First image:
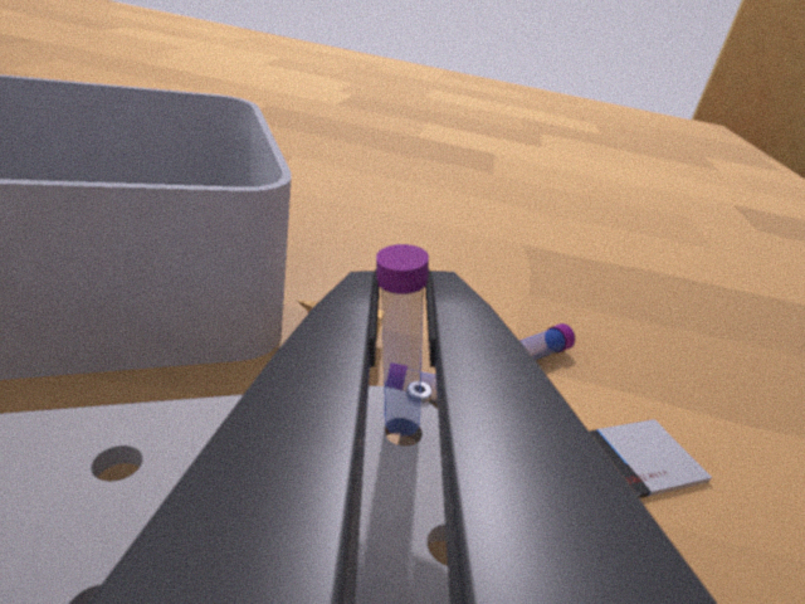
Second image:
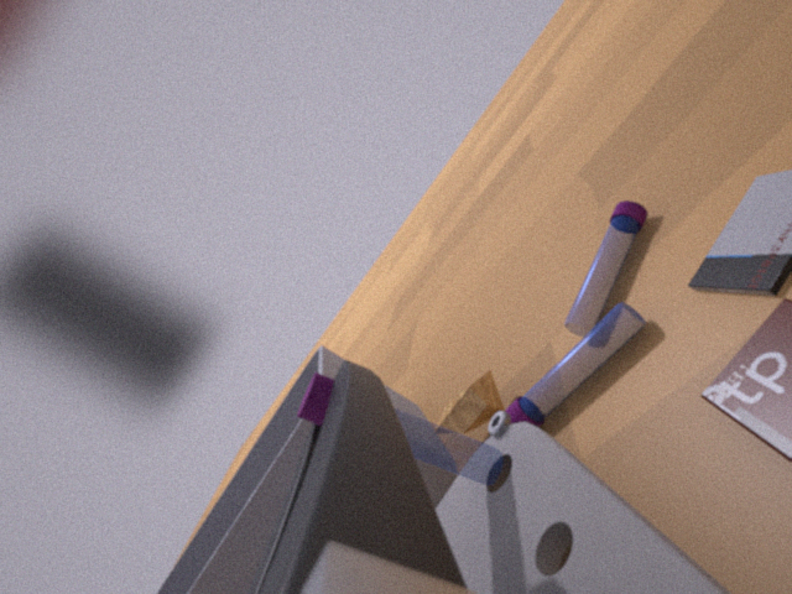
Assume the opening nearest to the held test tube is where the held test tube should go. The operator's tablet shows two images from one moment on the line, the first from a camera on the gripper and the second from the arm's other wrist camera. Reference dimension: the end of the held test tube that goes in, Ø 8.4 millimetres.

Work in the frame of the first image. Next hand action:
Tilt the held test tube's rear end 8.7° to the right and 4.6° further from the camera, pivoting on its tip. Move the held test tube 0.06 cm to the right and 0.15 cm nearer to the camera. Then push it straight in.
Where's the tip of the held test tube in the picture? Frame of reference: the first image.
(402, 424)
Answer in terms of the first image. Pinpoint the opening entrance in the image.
(403, 431)
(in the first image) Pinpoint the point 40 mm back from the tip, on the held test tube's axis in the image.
(402, 281)
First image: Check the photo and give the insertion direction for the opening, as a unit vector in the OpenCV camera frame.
[-0.16, 0.84, 0.51]
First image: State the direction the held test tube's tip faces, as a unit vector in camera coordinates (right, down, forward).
[0.00, 0.83, 0.56]
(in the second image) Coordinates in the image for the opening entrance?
(499, 473)
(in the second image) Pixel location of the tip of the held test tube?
(494, 467)
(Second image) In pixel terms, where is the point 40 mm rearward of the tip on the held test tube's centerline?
(330, 403)
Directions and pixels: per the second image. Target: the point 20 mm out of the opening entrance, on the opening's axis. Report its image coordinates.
(425, 427)
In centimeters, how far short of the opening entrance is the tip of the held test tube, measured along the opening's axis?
0.08 cm
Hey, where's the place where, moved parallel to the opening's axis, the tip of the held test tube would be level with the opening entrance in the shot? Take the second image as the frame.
(497, 469)
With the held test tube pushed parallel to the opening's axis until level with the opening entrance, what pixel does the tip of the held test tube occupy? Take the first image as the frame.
(401, 426)
